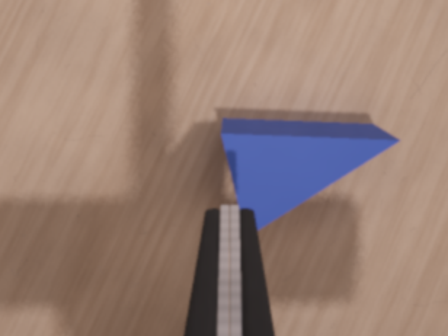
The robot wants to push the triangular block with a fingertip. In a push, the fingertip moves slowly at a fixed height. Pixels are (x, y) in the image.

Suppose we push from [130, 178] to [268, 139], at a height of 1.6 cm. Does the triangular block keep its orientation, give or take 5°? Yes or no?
No
